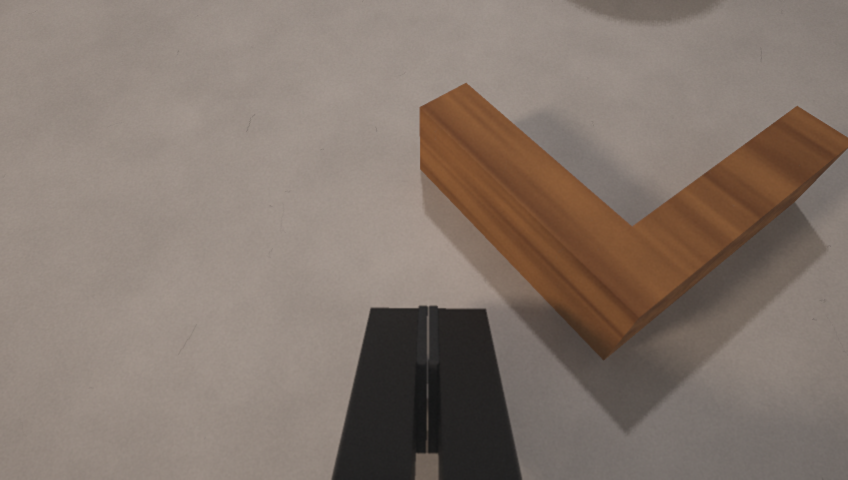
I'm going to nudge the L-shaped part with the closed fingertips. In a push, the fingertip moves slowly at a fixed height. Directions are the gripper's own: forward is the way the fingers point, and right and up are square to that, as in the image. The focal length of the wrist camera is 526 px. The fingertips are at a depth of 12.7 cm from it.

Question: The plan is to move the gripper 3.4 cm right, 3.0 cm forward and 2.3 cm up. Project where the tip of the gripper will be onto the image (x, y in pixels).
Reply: [551, 219]

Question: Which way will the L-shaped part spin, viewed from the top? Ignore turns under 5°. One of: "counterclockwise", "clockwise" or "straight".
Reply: clockwise

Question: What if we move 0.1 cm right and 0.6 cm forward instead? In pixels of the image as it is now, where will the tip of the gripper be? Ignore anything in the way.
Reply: [432, 331]

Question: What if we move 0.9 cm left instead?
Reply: [389, 345]

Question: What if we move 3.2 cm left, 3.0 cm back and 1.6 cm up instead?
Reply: [251, 357]
